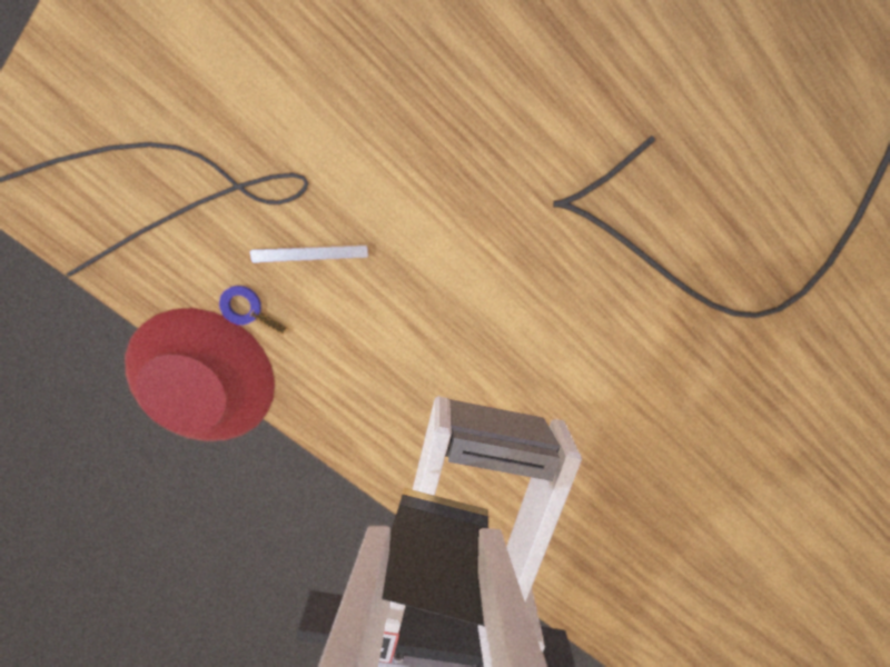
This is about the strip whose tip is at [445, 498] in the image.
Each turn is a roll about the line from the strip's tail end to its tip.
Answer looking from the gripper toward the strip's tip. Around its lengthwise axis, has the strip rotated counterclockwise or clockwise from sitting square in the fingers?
clockwise
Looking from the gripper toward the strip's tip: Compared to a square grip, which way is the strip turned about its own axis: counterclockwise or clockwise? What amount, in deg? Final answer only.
12° clockwise
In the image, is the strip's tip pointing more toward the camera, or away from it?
away
